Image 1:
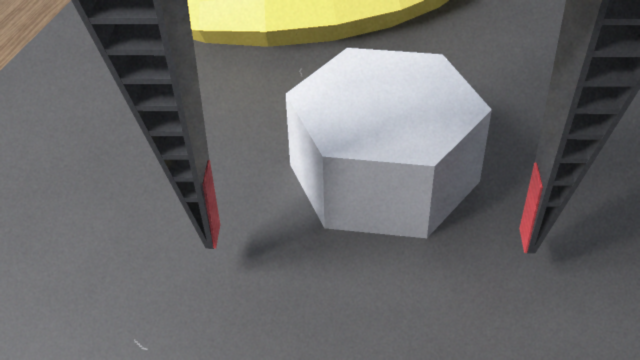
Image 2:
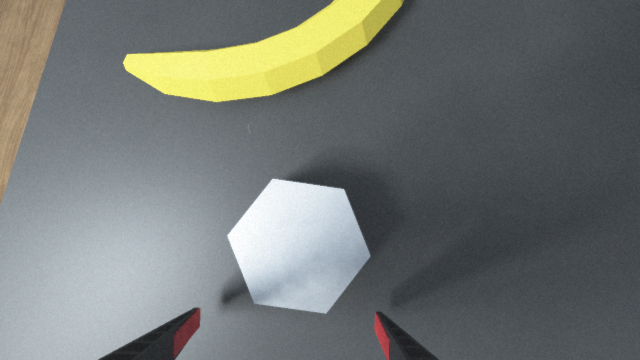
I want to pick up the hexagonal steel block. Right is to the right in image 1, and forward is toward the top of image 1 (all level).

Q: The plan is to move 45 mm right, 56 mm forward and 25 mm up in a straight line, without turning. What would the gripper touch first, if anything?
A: The hexagonal steel block
